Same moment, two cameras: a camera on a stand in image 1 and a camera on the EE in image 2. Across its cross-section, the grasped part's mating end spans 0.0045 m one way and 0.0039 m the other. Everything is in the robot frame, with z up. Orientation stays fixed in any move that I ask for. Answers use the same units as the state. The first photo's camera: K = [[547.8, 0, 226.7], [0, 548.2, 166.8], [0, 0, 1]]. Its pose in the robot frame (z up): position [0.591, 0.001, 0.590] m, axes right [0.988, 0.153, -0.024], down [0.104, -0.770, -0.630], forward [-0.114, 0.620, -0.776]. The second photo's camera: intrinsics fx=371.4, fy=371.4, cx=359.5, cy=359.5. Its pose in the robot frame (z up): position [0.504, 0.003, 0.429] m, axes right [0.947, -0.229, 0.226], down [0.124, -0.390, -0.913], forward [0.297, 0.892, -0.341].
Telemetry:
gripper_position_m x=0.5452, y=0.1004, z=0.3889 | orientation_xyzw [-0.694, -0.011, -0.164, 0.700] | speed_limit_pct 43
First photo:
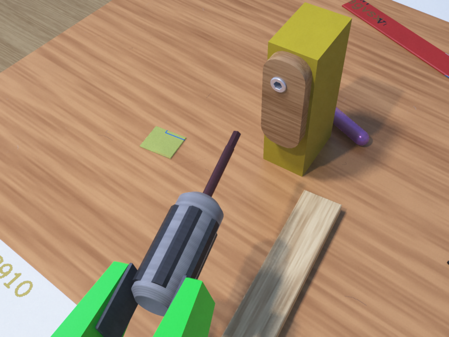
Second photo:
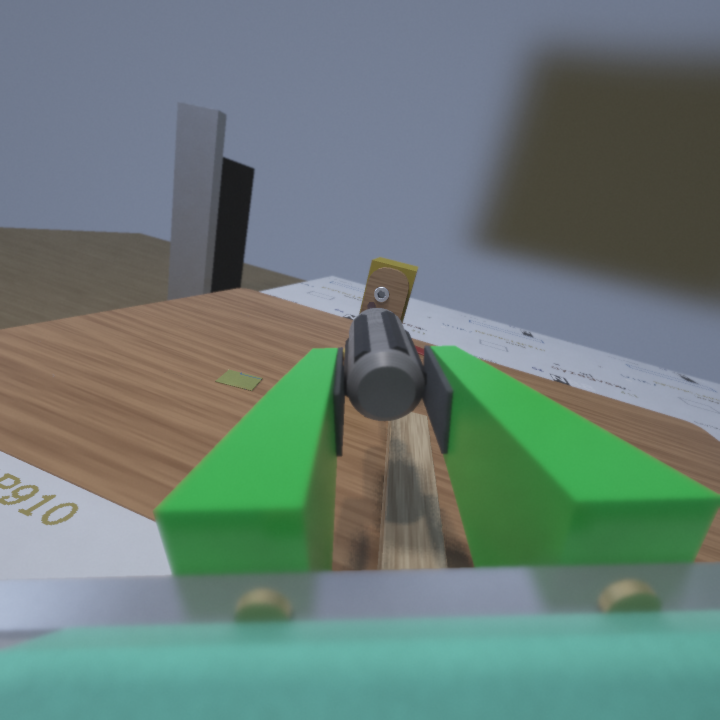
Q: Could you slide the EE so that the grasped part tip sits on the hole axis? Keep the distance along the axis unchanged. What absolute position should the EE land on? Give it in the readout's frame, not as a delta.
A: x=0.5453, y=0.1004, z=0.3887
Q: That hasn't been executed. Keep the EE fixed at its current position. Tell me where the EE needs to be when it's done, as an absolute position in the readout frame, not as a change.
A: x=0.5452, y=0.1004, z=0.3889
